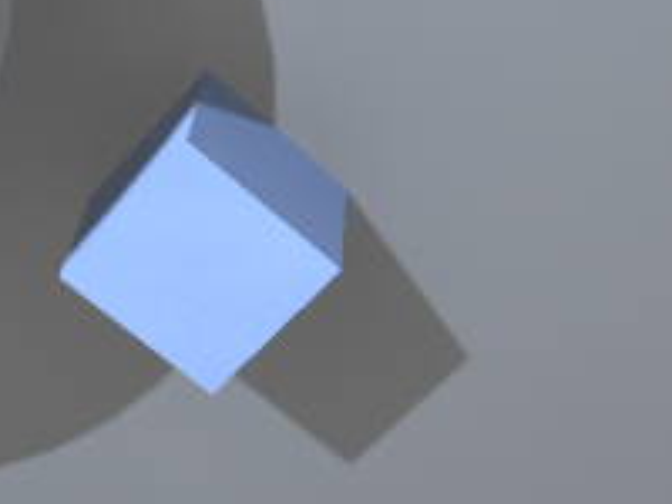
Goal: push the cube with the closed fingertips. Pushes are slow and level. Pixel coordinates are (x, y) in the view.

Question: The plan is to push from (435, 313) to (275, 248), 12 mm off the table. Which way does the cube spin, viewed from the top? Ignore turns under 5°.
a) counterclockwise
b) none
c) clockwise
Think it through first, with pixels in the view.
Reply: In the view, it goes mostly left.
The center of mass is at (209, 230). Projected to the push's height, it's at (211, 220).
The push's line passes through the center of mass.
Pushing left, through the center of mass, slides it with almost no turn.
Answer: b
